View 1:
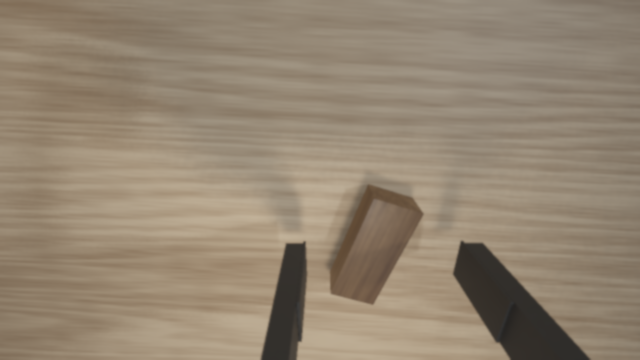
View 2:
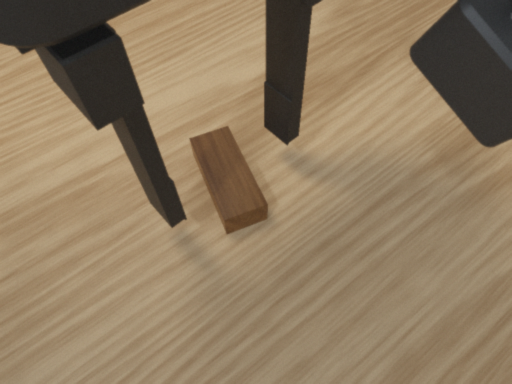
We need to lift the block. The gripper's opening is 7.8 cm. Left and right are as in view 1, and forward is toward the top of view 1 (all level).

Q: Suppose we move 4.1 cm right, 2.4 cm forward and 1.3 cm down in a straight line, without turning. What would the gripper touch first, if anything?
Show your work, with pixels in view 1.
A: Path of the gripper's tip: [381, 257] to [458, 206]
Height above the table: 2.6 cm to 1.4 cm
After 3.1 cm, a finger hits the block at [355, 242].
Answer: The block
